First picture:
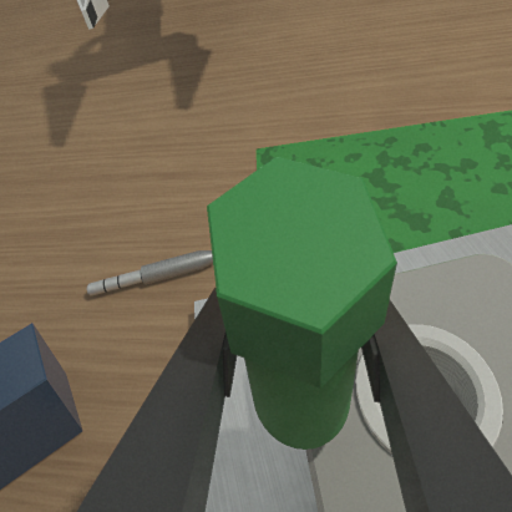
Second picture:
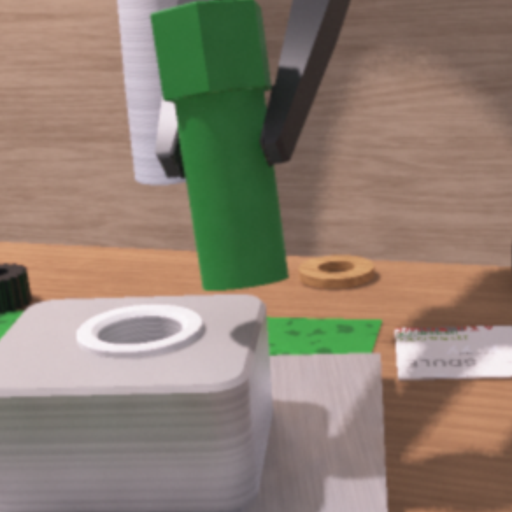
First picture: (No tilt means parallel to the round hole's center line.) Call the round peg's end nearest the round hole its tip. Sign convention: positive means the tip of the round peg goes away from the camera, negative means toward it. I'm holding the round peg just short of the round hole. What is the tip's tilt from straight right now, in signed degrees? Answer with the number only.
11
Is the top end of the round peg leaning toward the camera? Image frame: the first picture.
Yes
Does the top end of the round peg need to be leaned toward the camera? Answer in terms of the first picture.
No
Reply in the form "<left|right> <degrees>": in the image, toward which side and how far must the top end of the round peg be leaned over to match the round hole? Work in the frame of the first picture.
left 7
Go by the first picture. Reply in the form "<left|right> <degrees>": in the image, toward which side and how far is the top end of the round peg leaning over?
right 7
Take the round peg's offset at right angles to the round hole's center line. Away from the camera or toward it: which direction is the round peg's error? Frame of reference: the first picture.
Toward the camera.
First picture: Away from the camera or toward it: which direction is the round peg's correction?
Away from the camera.
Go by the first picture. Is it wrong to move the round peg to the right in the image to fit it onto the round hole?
No
